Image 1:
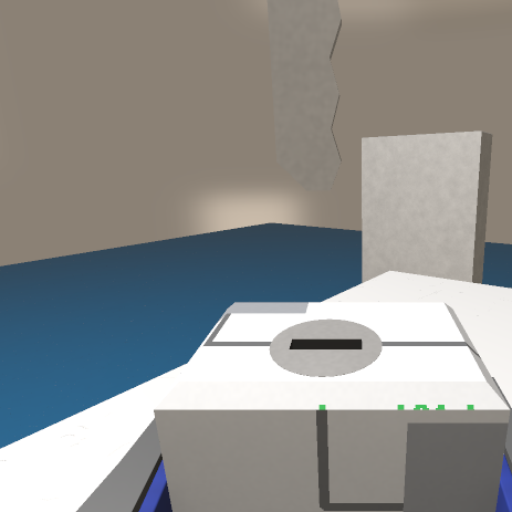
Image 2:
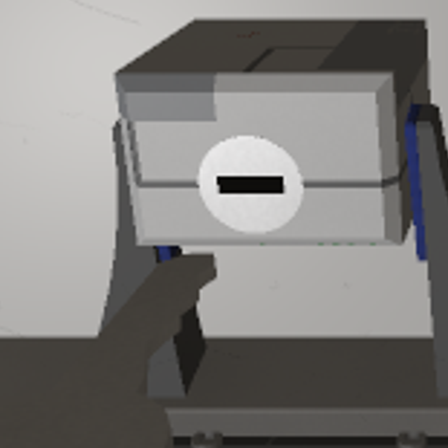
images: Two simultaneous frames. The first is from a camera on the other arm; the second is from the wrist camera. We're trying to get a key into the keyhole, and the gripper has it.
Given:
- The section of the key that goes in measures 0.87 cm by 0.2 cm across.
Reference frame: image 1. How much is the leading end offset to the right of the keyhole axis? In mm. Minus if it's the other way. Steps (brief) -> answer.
Leading end at (319, 189), keyhole at (326, 344)
Gap along the axis ≈ 20.4 mm
Pushed straight in, it lands at (323, 352)
Its miss has a component of 2.9 px left
Scale that way ≈ 7.79 px/mm
Offset = 2.9 / 7.79 = 0.4 mm
Answer: -0.4
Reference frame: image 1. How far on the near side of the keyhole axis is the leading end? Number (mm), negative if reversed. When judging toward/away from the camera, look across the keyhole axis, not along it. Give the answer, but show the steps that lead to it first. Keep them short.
Image 1: leading end at (319, 189), keyhole at (326, 344)
Image 2: leading end at (204, 259), keyhole at (250, 185)
Let g be the gap along the axis, d the offset away from image 1's camera, and s the offset to the right in image 1
s ≈ -0.4 mm
In image 1 it looks 16.8 mm out along the axis: 0.87 g + 0.49 d = 16.8
In image 2 it looks 10.7 mm out along the axis: 0.45 g - 0.64 d - 0.63 s = 10.7
Solving: g = 20.4 mm, d = -2.0 mm
Answer: 2.0
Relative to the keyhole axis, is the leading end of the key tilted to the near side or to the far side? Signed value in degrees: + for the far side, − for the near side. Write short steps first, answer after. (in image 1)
Leading end at (319, 189)
10 mm back along its center line: (316, 91)
If it were straight, that would be at (316, 91)
The difference has a component of 0.0 px to the near side
At about 1.04 px/mm, that's 0.0 / 1.04 = 0.0 mm
Its rear end leans asin(0.0 / 10) = 0° that way
Answer: 0
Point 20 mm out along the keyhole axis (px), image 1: (322, 190)
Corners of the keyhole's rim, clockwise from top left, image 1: (292, 339), (361, 339), (362, 349), (289, 349)
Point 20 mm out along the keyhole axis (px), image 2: (205, 242)
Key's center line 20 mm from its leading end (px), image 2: (144, 337)
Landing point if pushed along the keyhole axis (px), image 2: (250, 198)
